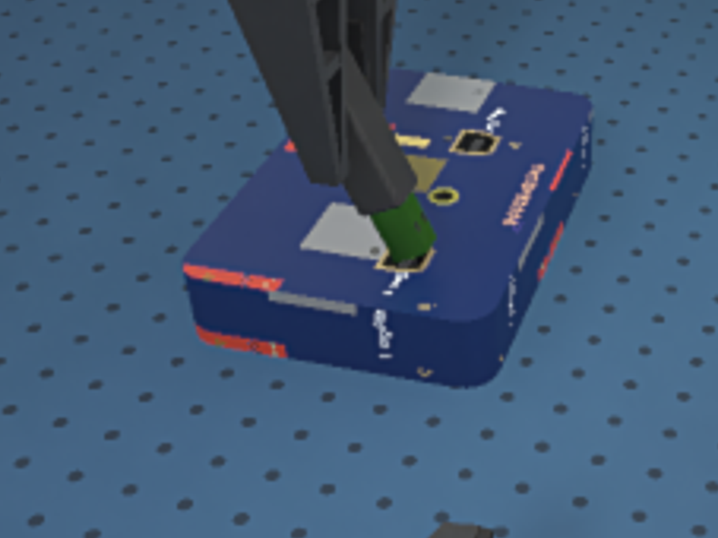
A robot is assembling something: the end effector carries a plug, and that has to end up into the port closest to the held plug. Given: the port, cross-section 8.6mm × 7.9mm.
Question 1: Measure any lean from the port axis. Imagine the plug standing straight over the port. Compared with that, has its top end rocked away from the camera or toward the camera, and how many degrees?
Away from the camera, 12 degrees.
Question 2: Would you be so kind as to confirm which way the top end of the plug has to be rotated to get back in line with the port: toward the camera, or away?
Toward
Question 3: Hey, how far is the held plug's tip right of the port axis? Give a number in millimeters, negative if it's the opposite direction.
+2.3
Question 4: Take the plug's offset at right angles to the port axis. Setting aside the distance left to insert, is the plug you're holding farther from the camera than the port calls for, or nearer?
Nearer
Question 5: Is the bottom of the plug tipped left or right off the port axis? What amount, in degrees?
22° right
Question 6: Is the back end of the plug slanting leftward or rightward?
It slants leftward.
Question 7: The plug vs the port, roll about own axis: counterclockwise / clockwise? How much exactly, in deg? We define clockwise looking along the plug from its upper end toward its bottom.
Hard to tell from this view: probably between 7° clockwise and 26° counterclockwise. A closer look or another angle would help.
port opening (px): x=406, y=256
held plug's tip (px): x=417, y=249
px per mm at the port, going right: 5.0
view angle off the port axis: 54°
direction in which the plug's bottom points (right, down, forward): [0.37, 0.81, 0.46]
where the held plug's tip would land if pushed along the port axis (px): x=419, y=264
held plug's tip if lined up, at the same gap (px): x=405, y=241
